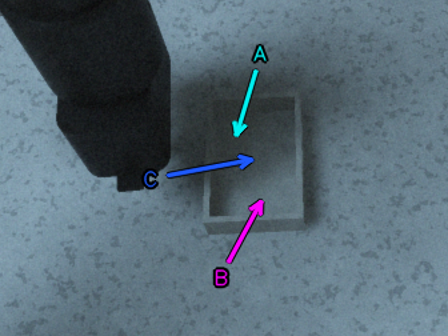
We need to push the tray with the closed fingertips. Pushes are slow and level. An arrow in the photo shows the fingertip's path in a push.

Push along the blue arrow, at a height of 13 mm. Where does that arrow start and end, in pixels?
From (168, 175) to (251, 159)

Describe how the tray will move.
It slides along with almost no turn.
